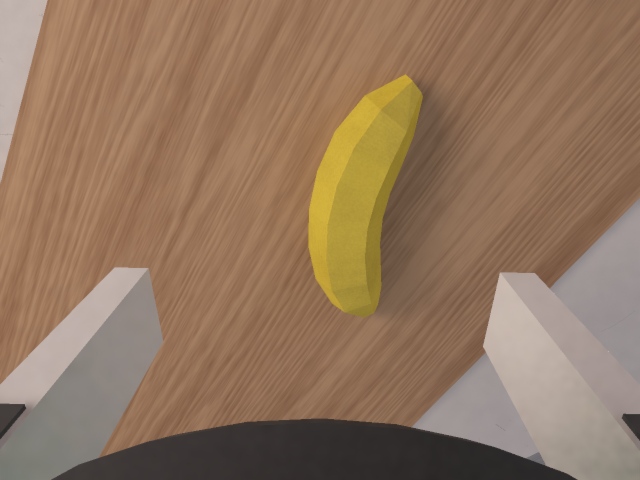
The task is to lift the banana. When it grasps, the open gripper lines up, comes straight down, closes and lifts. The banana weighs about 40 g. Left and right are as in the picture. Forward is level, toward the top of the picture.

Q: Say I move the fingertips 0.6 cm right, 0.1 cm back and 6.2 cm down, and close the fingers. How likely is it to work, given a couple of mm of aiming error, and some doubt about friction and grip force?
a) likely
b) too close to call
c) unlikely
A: b
